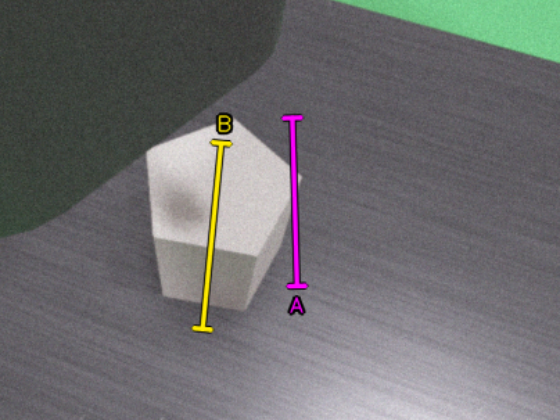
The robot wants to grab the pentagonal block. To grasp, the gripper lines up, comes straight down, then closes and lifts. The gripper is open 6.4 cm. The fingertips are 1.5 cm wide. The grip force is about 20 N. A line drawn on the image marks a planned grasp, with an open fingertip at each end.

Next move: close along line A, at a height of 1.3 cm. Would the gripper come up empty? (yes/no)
yes
